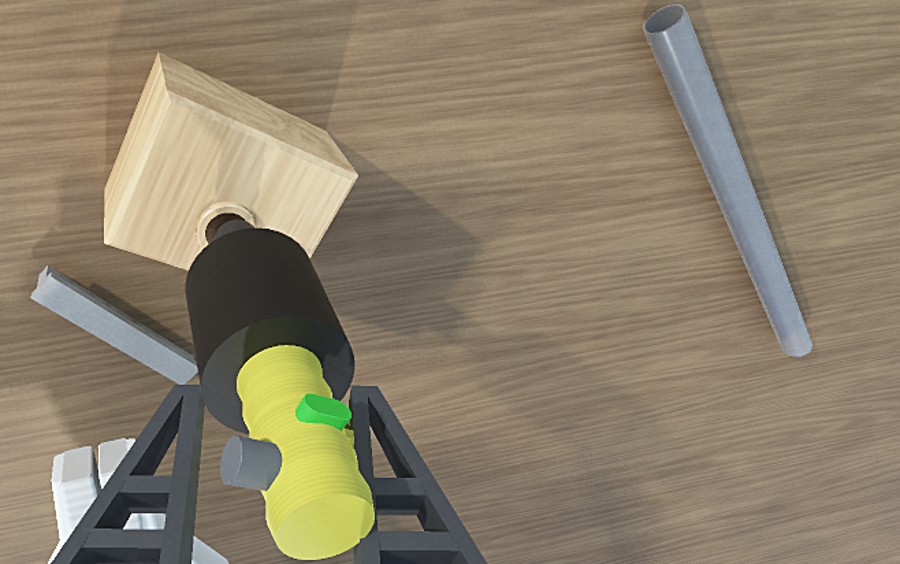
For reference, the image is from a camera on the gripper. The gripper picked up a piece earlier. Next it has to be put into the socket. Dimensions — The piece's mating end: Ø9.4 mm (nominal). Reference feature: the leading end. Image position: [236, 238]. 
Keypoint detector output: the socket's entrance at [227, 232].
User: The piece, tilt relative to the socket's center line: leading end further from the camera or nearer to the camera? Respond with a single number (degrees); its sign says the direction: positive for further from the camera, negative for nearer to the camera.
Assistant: 0.0
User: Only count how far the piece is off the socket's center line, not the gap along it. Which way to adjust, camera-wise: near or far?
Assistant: Far.
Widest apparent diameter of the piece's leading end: 42 px
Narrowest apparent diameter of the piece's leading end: 36 px
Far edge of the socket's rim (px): [232, 251]
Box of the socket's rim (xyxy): [205, 212, 249, 252]
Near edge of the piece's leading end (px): [230, 220]
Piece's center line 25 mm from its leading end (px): [256, 304]
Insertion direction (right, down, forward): [-0.22, -0.58, 0.78]
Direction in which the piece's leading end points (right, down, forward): [-0.22, -0.58, 0.78]
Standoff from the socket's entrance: 4.5 mm
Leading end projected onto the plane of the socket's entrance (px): [233, 228]
